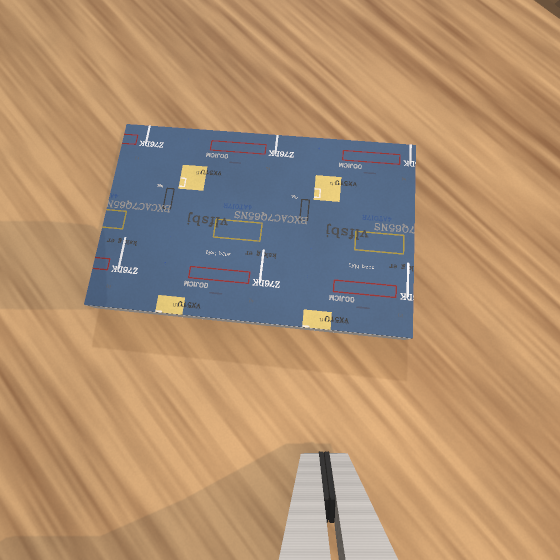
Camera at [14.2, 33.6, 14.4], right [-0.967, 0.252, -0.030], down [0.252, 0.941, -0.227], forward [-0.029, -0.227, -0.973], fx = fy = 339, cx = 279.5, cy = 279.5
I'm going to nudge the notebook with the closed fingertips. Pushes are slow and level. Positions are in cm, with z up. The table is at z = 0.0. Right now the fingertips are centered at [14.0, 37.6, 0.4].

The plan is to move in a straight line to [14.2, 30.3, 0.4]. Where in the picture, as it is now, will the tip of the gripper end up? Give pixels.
[270, 282]

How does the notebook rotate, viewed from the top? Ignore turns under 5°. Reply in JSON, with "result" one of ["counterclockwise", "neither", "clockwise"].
{"result": "neither"}
